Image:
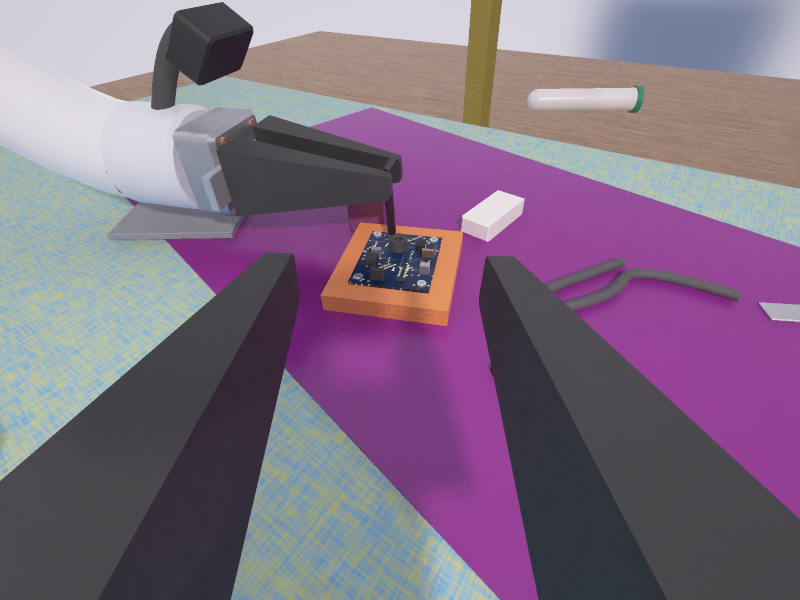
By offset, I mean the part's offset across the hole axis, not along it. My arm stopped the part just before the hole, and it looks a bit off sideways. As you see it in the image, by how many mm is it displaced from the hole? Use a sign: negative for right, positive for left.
+4.3 mm
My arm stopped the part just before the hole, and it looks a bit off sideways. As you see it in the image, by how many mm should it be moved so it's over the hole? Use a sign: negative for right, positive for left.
-4.3 mm
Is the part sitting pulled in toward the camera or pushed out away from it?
Pushed out away from the camera, 3.6 mm.
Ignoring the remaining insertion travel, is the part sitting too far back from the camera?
Yes.
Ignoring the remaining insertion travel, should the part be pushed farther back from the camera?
No.
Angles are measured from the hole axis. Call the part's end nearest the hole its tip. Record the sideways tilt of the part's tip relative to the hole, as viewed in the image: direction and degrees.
Right, 2°
